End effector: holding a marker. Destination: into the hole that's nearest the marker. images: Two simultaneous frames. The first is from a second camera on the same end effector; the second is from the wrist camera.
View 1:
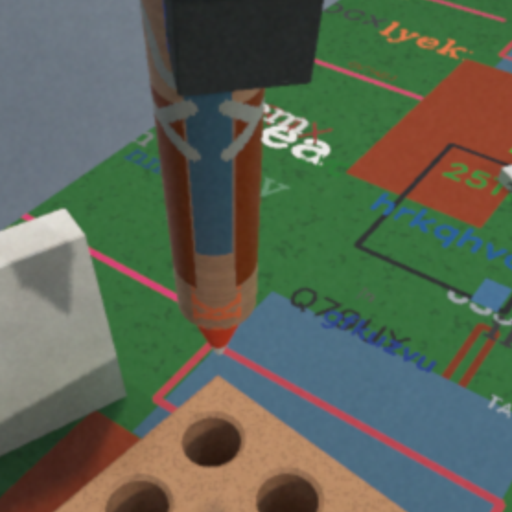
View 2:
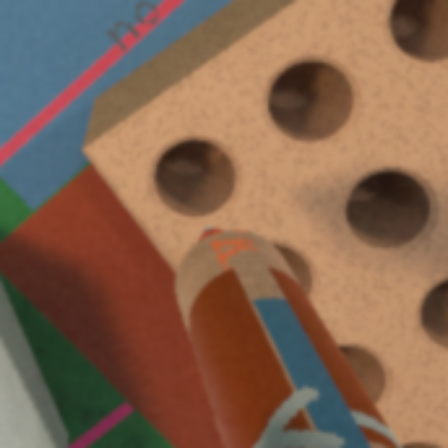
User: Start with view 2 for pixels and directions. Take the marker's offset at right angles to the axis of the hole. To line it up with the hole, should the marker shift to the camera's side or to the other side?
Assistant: the other side

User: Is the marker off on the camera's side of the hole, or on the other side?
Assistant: the camera's side

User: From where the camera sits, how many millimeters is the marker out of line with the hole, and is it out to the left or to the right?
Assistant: 1 mm, to the right

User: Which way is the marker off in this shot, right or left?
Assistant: It's off to the right.

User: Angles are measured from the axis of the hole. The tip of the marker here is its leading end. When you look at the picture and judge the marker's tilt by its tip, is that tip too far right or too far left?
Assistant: The tip is too far left.

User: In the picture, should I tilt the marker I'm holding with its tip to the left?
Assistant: No

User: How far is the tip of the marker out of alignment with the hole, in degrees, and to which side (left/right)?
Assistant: 6 degrees, left
